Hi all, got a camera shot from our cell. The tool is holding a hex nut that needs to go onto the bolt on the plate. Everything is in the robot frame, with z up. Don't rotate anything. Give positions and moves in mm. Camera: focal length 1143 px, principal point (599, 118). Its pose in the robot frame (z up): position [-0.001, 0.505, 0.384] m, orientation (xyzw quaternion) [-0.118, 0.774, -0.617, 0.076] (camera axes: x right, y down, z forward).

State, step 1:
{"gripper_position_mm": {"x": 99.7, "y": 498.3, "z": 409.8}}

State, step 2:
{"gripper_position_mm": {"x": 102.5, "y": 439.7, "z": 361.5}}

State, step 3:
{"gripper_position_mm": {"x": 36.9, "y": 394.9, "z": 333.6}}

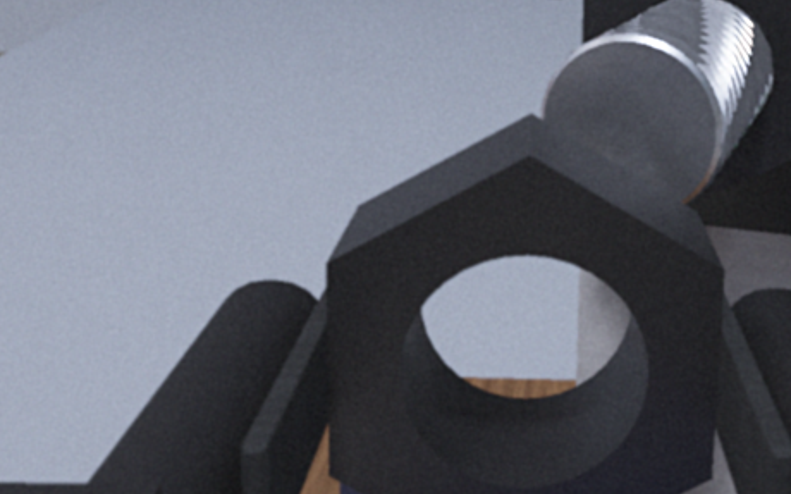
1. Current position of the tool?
{"x": 36.9, "y": 394.9, "z": 333.6}

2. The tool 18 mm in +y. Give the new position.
{"x": 36.9, "y": 412.9, "z": 333.6}

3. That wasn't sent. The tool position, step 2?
{"x": 102.5, "y": 439.7, "z": 361.5}

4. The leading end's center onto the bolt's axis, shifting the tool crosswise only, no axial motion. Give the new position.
{"x": 29.0, "y": 394.9, "z": 351.7}
